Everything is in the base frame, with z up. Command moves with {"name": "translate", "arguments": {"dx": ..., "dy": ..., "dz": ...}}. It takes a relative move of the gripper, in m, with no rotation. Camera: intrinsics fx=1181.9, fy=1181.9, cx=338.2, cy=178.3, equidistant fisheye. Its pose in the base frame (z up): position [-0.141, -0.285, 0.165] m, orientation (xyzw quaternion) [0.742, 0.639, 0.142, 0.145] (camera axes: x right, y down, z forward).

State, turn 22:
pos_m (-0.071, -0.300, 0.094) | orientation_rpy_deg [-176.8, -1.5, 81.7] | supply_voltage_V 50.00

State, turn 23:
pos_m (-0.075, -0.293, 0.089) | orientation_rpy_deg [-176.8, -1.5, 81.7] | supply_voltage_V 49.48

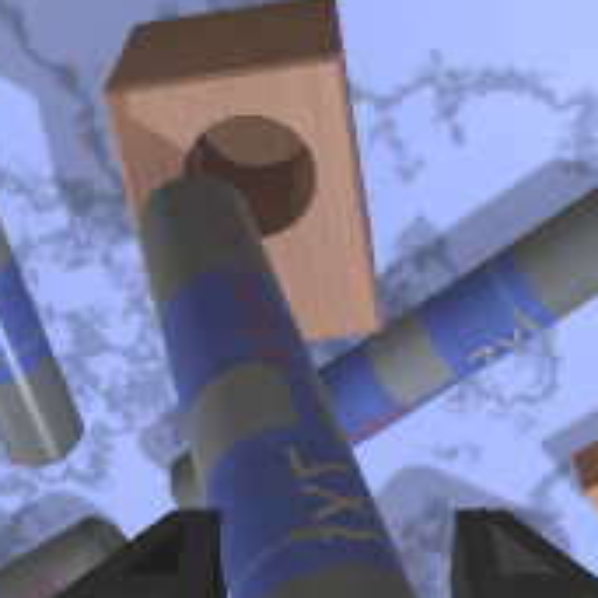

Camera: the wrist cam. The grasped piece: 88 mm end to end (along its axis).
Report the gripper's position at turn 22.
(-0.071, -0.300, 0.094)
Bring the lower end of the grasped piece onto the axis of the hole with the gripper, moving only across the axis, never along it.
{"name": "translate", "arguments": {"dx": -0.004, "dy": 0.008, "dz": 0.000}}
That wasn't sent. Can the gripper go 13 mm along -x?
{"name": "translate", "arguments": {"dx": -0.013, "dy": 0.000, "dz": 0.000}}
